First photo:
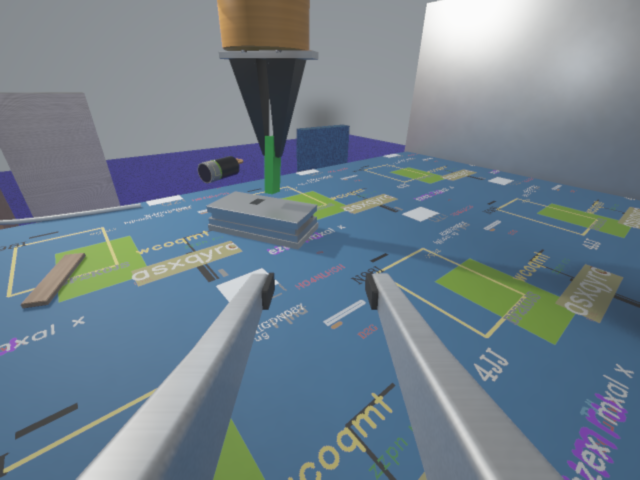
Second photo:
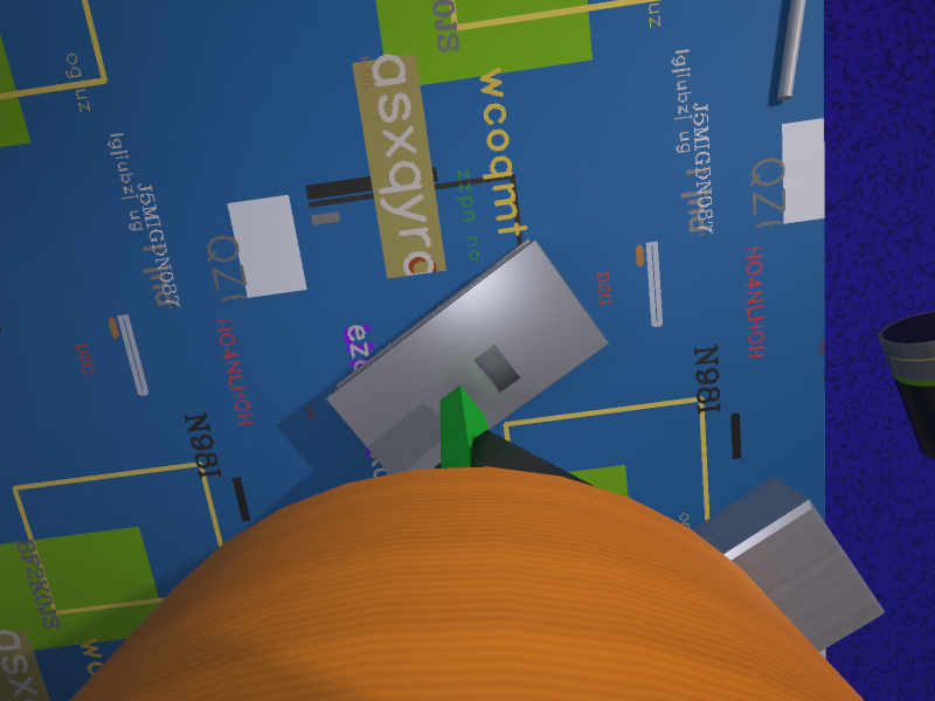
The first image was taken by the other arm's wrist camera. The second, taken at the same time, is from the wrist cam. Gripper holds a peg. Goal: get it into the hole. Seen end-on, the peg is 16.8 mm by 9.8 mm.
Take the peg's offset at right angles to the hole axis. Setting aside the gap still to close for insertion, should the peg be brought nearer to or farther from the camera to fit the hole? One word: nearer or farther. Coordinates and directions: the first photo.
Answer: farther

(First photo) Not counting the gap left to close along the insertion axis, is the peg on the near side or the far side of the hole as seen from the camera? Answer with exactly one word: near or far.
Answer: near

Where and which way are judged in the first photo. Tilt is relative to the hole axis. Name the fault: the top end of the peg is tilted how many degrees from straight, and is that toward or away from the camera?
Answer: 6 degrees away from the camera
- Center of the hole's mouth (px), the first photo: (257, 201)
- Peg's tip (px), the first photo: (272, 192)
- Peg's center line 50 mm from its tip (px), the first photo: (273, 144)
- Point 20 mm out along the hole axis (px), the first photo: (255, 184)
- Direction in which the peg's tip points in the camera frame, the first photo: [-0.08, 0.93, 0.37]
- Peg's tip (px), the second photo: (463, 408)
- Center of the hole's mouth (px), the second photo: (497, 369)
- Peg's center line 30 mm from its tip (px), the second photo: (468, 444)
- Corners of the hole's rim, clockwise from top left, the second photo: (473, 359), (494, 344), (520, 378), (499, 393)
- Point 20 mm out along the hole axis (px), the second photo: (500, 380)
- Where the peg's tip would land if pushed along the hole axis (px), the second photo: (463, 399)
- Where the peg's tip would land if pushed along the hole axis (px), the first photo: (273, 203)
